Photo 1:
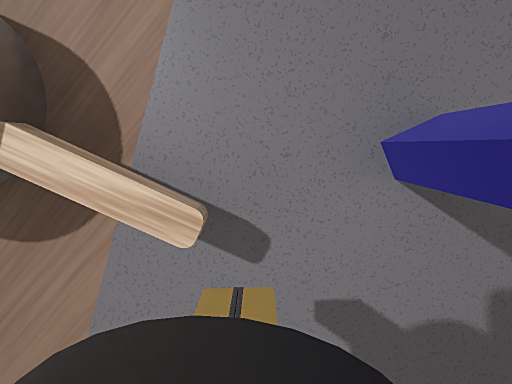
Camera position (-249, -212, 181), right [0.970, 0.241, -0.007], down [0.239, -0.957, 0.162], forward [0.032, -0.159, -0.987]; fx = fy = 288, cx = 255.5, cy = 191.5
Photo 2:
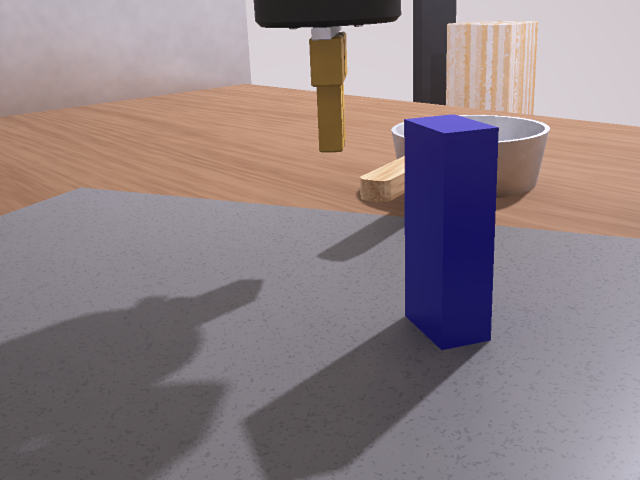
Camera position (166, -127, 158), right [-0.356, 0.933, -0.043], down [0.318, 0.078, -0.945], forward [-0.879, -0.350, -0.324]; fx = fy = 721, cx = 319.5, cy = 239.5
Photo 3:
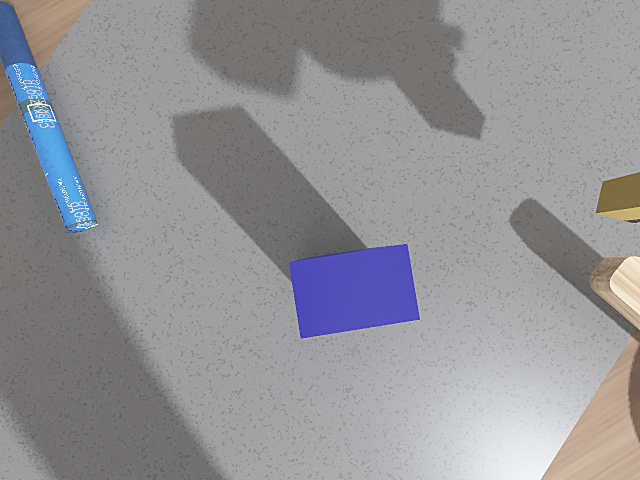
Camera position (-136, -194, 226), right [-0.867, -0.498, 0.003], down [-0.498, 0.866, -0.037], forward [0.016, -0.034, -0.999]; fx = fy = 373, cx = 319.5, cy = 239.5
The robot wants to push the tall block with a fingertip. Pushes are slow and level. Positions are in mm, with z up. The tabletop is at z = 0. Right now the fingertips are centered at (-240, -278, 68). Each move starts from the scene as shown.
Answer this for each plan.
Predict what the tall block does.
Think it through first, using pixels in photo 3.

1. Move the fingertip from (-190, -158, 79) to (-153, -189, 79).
Center of mass: (344, 280)
Path: (392, 406) to (349, 287)
The push is 79 mm up, and the edge of the base is 15 mm past the center of mass.
Tipping takes table friction over about 0.2, and most tables have more.
Answer: It starts to tip over.

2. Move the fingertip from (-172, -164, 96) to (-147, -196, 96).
Center of mass: (344, 280)
Path: (367, 383) to (348, 265)
The push is 96 mm up, and the edge of the base is 13 mm past the center of mass.
Tipping takes table friction over about 0.1, and most tables have more.
Answer: It starts to tip over.
